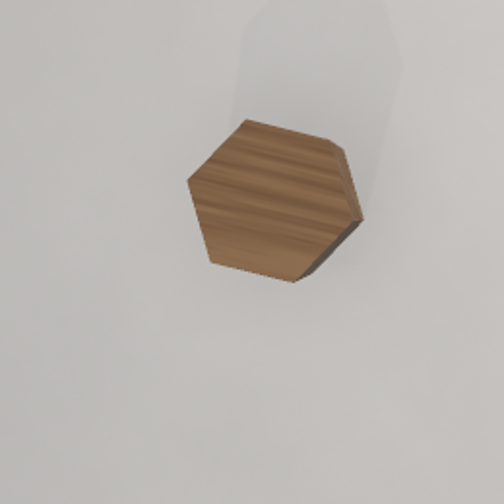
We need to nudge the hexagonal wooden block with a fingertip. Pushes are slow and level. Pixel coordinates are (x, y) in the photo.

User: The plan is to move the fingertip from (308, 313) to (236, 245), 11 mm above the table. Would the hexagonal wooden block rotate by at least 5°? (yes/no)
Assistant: yes
